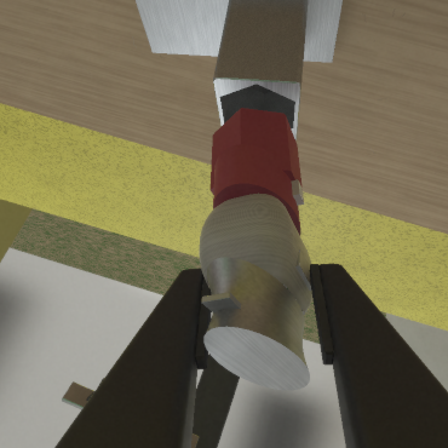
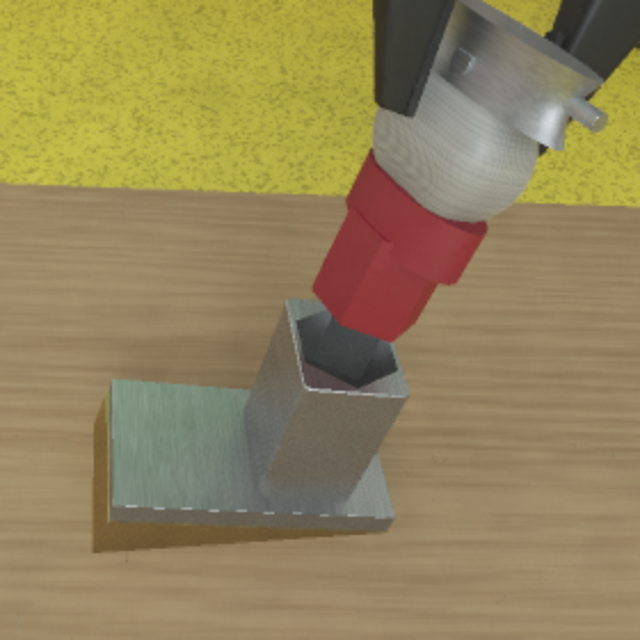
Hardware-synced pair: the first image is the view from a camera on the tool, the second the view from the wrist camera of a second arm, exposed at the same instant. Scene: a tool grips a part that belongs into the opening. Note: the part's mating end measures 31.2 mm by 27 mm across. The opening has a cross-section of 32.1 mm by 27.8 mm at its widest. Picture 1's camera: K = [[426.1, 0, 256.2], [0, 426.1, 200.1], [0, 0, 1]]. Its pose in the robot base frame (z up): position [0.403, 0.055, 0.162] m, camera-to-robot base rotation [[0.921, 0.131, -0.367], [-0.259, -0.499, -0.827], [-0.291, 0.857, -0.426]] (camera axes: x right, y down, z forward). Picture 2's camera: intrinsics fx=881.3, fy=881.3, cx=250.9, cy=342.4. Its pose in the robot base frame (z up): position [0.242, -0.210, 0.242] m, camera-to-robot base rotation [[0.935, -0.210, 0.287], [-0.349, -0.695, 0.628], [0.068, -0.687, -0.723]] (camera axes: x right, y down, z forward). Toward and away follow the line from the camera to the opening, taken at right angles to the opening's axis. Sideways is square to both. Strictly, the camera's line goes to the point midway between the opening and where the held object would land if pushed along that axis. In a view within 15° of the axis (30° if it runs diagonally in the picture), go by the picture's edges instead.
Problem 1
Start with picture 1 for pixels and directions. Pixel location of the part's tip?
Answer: (255, 137)
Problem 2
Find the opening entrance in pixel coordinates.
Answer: (258, 113)
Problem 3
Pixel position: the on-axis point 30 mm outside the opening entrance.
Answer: (248, 181)
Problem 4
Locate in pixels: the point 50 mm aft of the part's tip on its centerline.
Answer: (260, 258)
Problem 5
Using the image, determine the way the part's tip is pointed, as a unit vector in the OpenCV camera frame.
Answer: [-0.03, -0.80, 0.60]
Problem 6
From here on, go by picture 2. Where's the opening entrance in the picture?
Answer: (346, 345)
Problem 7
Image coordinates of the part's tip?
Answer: (362, 308)
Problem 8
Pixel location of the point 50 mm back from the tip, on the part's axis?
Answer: (448, 146)
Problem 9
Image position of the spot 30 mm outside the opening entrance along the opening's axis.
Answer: (384, 266)
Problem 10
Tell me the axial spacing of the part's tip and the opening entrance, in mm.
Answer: 12.7 mm
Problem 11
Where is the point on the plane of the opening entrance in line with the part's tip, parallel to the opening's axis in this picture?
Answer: (347, 340)
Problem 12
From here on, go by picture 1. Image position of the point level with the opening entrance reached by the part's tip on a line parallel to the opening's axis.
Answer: (259, 109)
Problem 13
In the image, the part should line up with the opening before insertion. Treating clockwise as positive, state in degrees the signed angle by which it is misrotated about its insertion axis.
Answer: -17.5°
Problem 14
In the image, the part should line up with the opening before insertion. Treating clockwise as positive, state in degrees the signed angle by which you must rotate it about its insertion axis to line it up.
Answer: +17.5°
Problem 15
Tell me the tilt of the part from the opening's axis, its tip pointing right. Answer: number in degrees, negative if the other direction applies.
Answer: -6.8
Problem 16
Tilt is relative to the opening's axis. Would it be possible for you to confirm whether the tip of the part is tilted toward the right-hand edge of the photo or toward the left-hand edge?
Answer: It is tilted toward the left-hand edge.
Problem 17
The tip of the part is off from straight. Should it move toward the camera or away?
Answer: toward
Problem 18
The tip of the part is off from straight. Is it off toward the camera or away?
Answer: away
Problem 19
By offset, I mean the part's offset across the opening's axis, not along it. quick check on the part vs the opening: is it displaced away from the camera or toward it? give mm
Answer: toward the camera, 2.2 mm
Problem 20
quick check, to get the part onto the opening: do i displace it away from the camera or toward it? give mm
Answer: away from the camera, 2.2 mm
